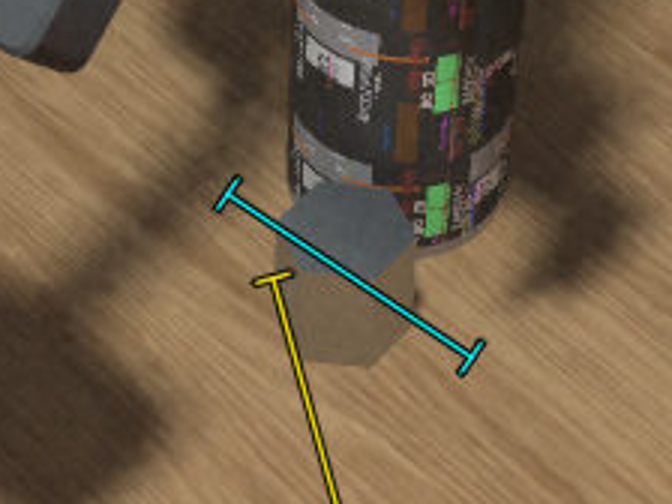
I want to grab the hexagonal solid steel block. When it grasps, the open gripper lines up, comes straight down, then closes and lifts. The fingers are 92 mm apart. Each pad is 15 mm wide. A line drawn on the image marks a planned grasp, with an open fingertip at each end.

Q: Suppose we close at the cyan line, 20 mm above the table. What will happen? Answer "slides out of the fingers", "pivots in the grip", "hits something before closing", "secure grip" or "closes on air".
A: secure grip
